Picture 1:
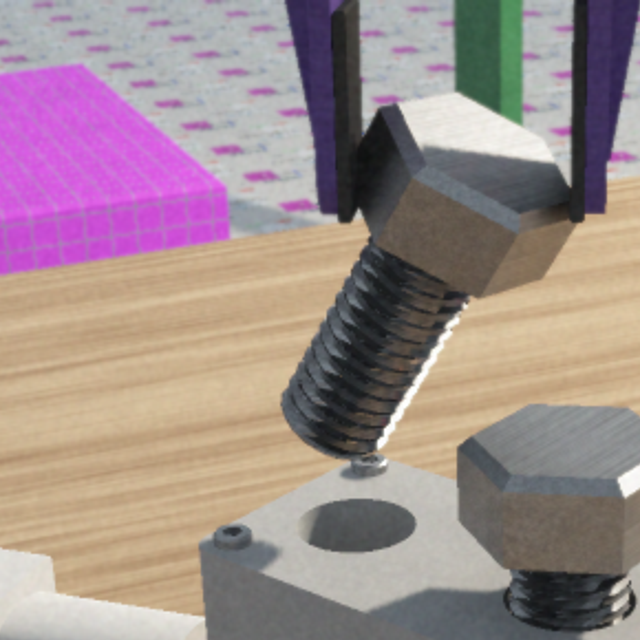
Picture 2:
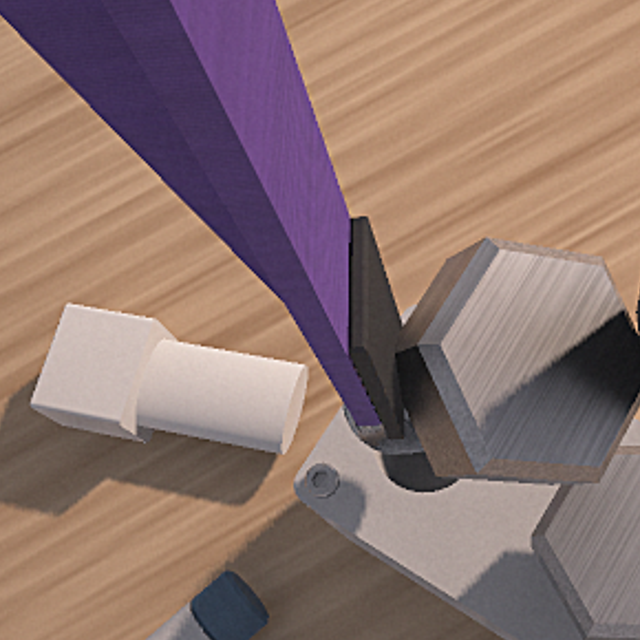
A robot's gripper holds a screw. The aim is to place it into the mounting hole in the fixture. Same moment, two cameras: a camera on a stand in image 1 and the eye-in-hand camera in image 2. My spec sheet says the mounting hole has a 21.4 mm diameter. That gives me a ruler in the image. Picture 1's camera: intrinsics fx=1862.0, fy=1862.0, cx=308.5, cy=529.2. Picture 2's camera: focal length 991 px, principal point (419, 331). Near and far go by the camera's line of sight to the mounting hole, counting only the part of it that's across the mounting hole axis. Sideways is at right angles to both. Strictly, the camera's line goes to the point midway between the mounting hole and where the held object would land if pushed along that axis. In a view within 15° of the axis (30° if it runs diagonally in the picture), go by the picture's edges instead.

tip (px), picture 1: (330, 423)
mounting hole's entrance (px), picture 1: (356, 525)
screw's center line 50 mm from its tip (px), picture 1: (460, 197)
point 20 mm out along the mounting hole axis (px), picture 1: (351, 421)
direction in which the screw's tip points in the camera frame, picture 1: [-0.40, 0.68, 0.61]
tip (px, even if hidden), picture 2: (391, 401)
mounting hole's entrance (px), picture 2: (425, 439)
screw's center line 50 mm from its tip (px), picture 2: (517, 367)
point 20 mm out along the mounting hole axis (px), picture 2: (412, 412)
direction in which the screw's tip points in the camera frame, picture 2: [-0.38, 0.16, 0.91]
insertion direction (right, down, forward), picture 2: [0.12, 0.35, 0.93]
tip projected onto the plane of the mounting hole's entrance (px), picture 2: (404, 426)
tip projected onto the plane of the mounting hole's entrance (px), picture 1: (334, 517)

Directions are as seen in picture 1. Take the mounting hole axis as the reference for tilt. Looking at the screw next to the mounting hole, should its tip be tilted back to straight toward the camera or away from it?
Its tip should be tilted back toward the camera.

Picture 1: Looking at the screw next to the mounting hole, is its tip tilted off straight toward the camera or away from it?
Its tip is tilted off away from the camera.

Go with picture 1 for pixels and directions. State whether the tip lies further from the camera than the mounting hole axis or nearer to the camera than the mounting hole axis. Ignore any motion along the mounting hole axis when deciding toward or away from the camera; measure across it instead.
further

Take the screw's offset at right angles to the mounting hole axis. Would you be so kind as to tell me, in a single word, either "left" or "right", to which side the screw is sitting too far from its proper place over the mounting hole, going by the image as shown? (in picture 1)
left

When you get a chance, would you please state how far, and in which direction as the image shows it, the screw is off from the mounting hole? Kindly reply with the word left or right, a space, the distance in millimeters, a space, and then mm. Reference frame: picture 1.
left 3.7 mm

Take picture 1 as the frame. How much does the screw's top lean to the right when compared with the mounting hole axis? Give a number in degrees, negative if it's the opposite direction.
+27

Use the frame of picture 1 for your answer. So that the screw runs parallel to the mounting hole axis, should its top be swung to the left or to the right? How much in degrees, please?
left, 27°

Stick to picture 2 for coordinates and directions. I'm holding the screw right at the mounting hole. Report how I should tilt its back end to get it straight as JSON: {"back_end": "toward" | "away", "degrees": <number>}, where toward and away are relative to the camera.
{"back_end": "away", "degrees": 22}

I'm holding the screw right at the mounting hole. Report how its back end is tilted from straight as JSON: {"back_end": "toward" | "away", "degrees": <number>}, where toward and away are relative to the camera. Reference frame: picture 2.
{"back_end": "toward", "degrees": 22}

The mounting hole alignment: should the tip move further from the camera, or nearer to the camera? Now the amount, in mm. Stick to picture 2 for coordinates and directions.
nearer, 4.4 mm

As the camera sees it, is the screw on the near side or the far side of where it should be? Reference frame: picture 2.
the far side

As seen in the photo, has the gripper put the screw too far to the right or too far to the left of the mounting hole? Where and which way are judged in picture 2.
It has put it too far to the left.

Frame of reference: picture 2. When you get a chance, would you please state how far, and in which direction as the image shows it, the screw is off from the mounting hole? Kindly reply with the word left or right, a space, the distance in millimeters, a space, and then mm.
left 2.6 mm
